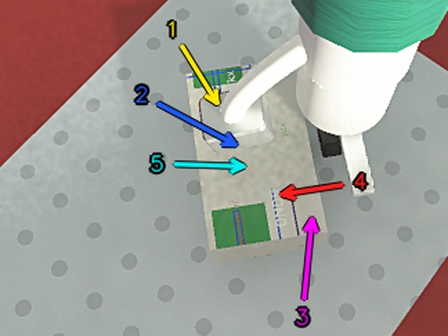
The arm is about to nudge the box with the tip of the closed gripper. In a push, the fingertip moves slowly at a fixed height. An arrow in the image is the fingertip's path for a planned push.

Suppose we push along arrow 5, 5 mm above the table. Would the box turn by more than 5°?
No
